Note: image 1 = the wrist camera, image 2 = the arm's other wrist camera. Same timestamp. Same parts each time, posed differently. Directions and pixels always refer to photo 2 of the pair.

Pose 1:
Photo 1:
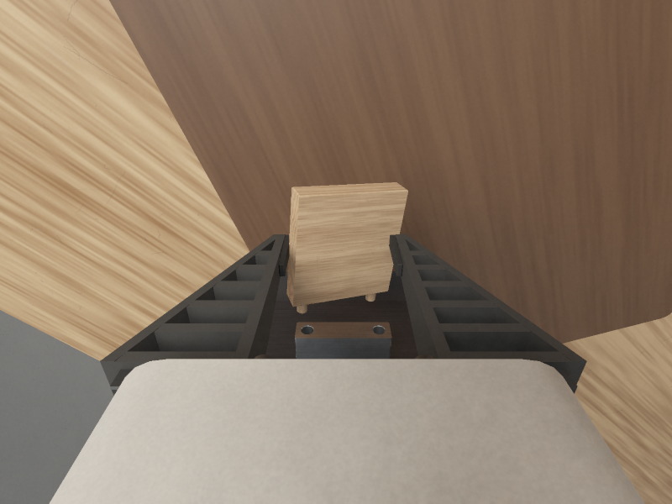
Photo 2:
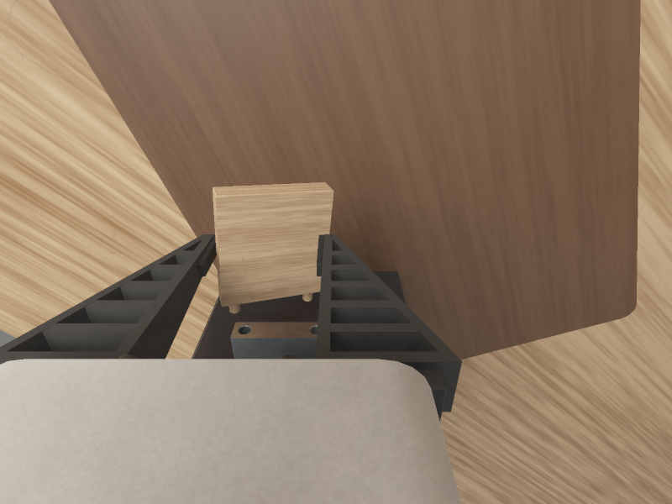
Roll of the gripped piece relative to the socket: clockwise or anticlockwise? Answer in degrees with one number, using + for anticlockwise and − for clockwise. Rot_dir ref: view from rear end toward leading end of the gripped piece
22
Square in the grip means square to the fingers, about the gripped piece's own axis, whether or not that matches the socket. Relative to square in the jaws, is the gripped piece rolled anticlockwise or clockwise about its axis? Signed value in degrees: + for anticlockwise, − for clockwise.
22
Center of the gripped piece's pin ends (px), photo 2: (272, 305)

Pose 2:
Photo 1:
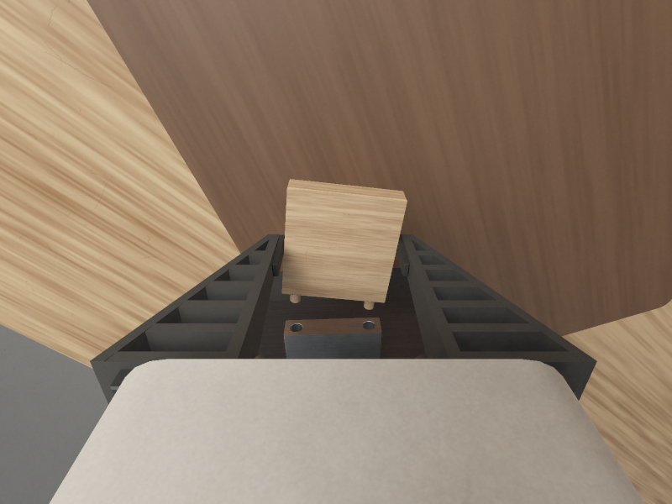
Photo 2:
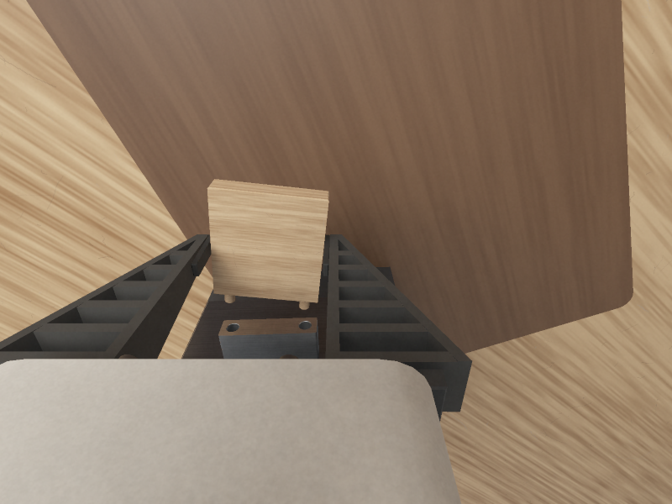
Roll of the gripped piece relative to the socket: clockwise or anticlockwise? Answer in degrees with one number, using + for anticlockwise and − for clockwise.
-1
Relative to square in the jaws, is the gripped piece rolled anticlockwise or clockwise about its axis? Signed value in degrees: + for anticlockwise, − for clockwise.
0
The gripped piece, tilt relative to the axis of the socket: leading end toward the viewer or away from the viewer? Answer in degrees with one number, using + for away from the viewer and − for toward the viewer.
4
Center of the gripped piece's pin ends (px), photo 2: (267, 304)

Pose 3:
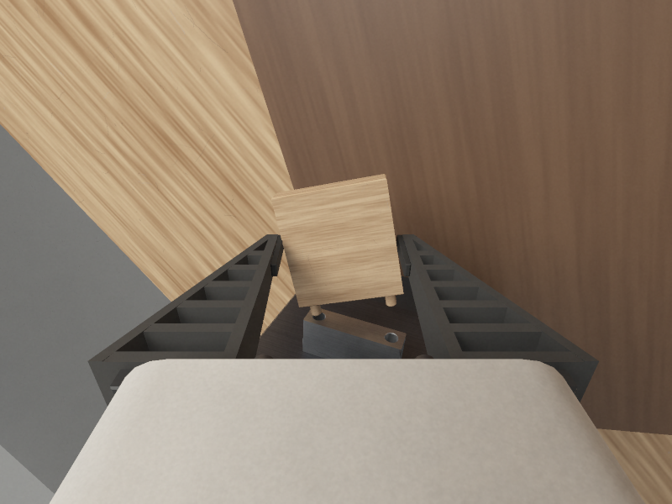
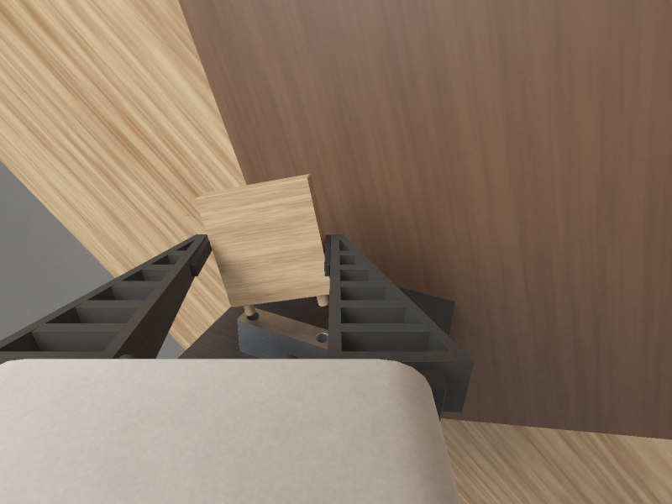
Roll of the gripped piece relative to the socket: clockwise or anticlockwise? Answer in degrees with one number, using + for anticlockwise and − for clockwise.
16
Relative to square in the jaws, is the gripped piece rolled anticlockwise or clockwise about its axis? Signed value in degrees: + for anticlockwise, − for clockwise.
-5
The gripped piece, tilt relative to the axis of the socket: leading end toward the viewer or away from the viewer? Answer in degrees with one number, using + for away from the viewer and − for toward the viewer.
-10
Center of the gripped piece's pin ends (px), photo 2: (287, 309)

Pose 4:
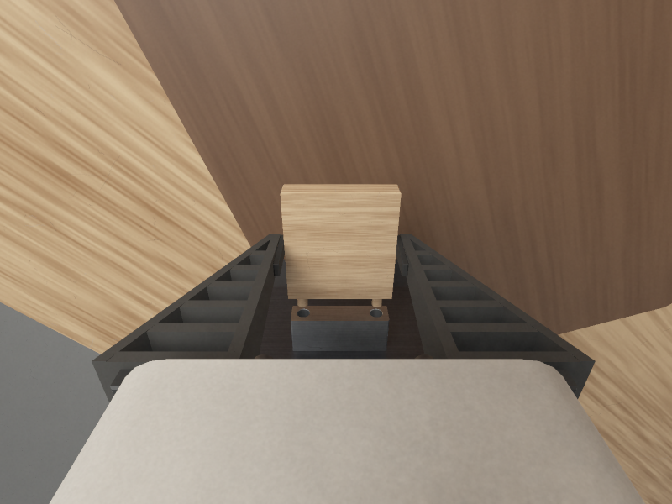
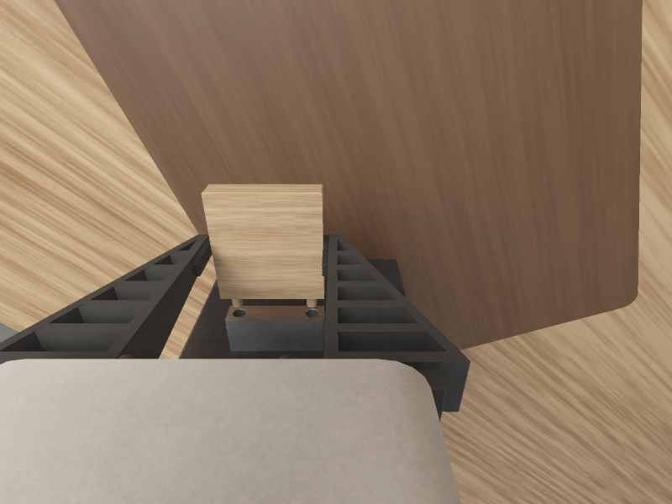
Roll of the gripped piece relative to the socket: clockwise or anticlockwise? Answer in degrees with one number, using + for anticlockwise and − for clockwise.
0
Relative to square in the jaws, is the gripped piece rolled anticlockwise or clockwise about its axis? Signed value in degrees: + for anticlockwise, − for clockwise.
0
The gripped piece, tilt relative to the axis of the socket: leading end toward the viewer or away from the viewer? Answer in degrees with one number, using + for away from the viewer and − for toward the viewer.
0
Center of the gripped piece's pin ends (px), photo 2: (275, 305)
